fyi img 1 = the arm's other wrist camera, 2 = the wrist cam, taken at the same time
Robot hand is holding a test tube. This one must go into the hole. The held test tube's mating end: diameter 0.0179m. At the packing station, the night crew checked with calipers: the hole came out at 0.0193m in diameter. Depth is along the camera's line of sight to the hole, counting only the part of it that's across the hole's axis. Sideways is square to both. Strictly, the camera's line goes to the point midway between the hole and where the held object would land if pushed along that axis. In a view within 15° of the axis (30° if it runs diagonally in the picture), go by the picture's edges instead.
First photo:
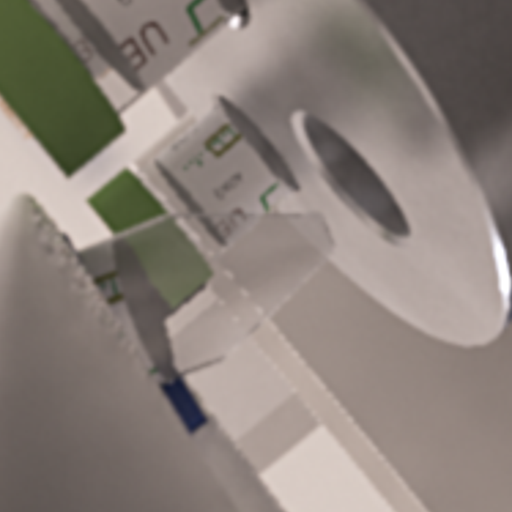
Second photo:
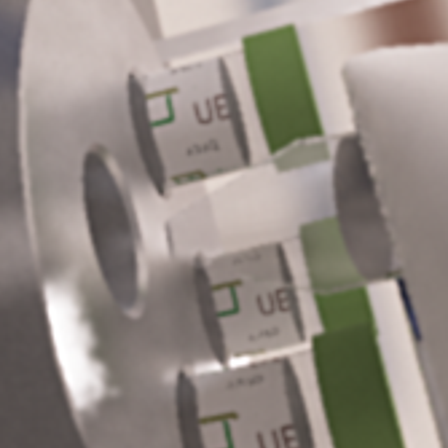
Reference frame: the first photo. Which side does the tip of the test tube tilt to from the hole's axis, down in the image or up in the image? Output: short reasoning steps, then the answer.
Tip at [328, 231]
20 mm back along its center line: [163, 299]
If it were straight, that would be at [189, 350]
The difference has a component of 56.2 px up in the image
At about 8.87 px/mm, that's 56.2 / 8.87 = 6.3 mm
Its tail end leans asin(6.3 / 20) = 18° that way, so its tip points down in the image
Final answer: Down
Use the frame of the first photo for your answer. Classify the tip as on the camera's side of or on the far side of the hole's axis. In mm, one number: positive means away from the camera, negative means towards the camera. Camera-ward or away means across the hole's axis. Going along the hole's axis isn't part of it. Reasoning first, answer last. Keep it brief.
The first photo: tip at [328, 231], hole at [350, 180]
The second photo: tip at [169, 240], hole at [117, 229]
Let g be the gap along the axis, d the offset away from the first photo's camera, and s the offset downward in the first photo
s ≈ 2.6 mm
In the first photo it looks 5.5 mm out along the axis: 0.97 g + 0.25 d = 5.5
In the second photo it looks 2.4 mm across the axis (down is positive): -0.76 d - 0.65 s = 2.4
Solving: g = 7.1 mm, d = -5.4 mm
Final answer: -5.4
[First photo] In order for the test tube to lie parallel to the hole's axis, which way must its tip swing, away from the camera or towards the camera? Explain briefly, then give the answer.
If it were straight, the test tube would be seen about 79° from end-on
It's seen about 88° from end-on
Its tail end leans 88 - 79 = 9° away from the camera, so its tip points towards the camera
Final answer: Away
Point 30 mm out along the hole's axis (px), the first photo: [155, 348]
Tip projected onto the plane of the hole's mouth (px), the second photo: [108, 253]
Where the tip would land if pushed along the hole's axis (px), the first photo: [374, 189]
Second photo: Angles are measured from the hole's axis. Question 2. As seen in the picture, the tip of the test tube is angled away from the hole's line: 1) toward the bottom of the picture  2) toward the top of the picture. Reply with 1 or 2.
2
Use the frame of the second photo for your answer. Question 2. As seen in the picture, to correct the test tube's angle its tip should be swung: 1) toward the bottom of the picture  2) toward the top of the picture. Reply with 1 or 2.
1
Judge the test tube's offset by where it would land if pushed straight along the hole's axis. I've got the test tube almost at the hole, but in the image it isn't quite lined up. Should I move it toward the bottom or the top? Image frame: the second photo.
top
